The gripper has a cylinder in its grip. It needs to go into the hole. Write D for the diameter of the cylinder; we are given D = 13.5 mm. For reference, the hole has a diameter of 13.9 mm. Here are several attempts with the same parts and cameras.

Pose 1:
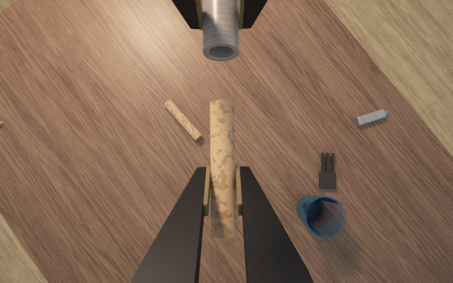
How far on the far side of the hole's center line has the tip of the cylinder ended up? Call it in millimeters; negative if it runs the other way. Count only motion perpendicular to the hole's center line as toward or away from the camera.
4.3

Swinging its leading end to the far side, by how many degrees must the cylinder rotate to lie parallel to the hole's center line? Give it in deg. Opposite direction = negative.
-1

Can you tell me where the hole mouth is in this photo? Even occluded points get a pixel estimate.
x=221, y=52

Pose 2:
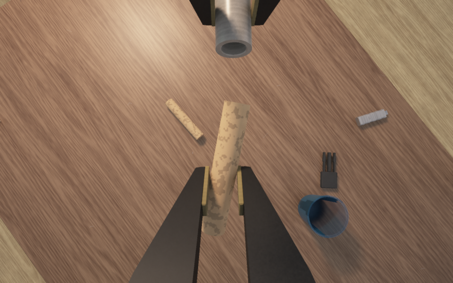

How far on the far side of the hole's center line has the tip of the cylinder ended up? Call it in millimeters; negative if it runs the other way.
-5.2

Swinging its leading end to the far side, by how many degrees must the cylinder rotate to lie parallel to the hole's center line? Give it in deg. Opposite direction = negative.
17

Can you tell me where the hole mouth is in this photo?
x=233, y=49

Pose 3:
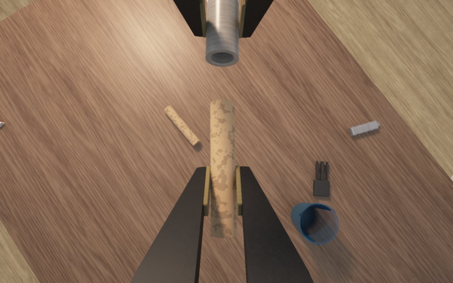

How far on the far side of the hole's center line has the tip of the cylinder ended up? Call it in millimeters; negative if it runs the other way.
-6.2

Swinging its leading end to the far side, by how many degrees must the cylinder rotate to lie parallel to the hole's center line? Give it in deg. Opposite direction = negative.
2

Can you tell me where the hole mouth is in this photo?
x=222, y=58

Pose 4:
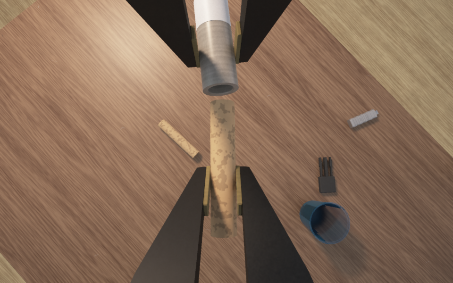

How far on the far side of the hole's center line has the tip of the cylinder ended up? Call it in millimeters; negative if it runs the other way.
0.2

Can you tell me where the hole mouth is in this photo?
x=220, y=89

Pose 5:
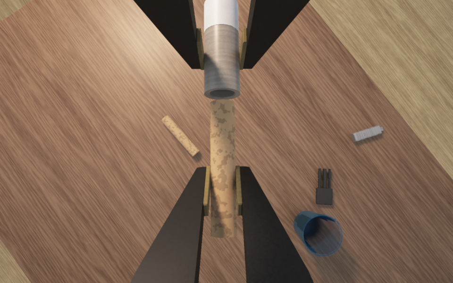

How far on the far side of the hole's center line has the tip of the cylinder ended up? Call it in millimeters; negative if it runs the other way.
0.0

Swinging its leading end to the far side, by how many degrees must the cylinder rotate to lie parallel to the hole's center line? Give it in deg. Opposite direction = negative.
0

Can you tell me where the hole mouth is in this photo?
x=222, y=94

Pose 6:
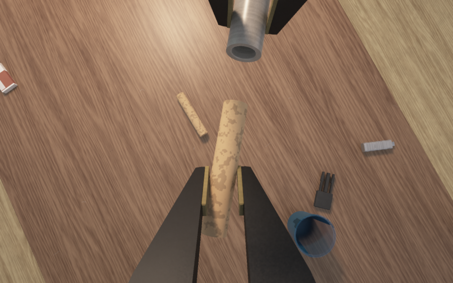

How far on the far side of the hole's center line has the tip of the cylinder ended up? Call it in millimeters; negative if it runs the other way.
2.0

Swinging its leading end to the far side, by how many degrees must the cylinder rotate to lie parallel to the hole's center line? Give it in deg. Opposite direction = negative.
2

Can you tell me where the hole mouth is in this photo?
x=243, y=53

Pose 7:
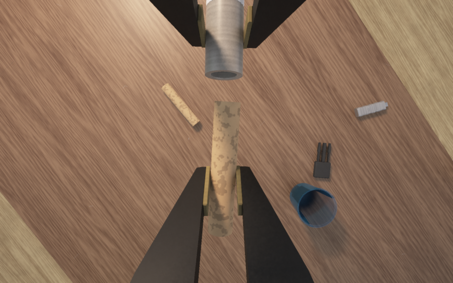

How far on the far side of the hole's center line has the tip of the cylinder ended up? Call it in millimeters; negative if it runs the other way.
-4.8

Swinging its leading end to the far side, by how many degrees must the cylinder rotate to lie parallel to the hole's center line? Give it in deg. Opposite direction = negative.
9

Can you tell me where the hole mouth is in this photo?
x=223, y=75
